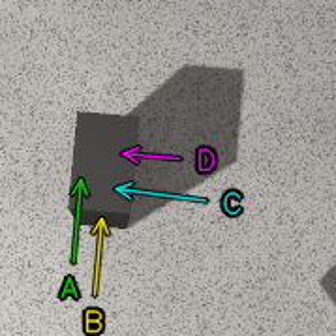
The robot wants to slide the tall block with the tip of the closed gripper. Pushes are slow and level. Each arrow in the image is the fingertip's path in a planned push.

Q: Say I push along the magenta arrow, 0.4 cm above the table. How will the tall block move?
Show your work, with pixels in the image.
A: The push goes from [180, 158] to [123, 153].
In the image, it goes mostly left.
The center of mass is at [104, 177]. Projected to the push's height, it's at [105, 188].
The push's line passes above the center of mass.
Pushing left, above the center of mass, turns it counterclockwise.
Answer: It slides, and turns counterclockwise by about 20° (seen from above).
